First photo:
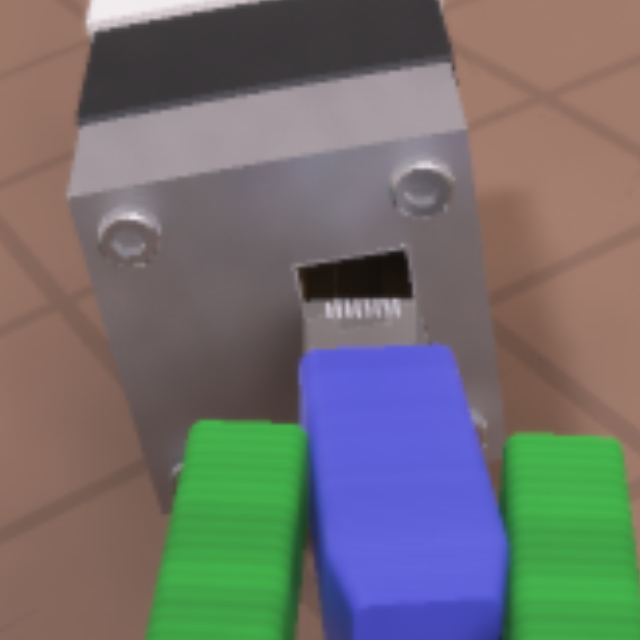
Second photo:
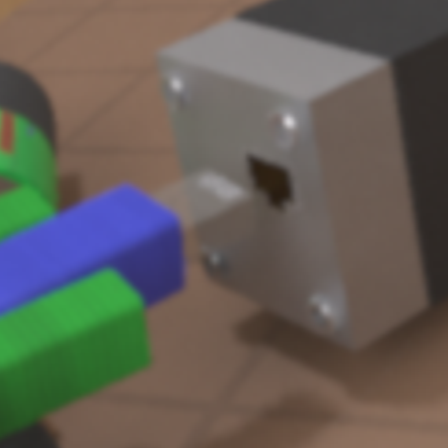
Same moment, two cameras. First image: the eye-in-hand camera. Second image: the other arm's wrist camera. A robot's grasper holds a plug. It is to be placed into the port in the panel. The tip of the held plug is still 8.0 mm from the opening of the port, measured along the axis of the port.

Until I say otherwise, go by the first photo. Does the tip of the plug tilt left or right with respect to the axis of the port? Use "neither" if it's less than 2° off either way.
Left

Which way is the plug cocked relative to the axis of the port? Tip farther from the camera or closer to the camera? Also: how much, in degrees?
4° farther

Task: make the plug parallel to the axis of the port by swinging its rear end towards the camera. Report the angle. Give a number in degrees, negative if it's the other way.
-4

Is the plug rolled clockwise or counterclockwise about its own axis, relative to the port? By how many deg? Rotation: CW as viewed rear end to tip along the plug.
10° clockwise

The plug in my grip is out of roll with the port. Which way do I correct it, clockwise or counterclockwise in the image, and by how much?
Counterclockwise, by 10°.

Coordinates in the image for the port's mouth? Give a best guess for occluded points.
[356, 284]

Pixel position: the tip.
[360, 325]

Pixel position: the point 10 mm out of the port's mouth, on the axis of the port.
[362, 336]

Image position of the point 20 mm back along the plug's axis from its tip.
[381, 432]

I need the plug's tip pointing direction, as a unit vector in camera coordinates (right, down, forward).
[-0.16, -0.58, 0.80]

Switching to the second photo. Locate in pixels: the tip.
[231, 199]

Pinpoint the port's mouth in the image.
[270, 178]

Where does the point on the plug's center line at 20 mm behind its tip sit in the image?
[130, 248]

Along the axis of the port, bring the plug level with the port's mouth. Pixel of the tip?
[270, 178]

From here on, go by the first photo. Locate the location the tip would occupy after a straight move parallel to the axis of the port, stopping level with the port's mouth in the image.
[355, 284]

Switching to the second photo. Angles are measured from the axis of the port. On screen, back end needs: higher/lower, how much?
Lower, 2°

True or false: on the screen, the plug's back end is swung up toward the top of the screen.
True
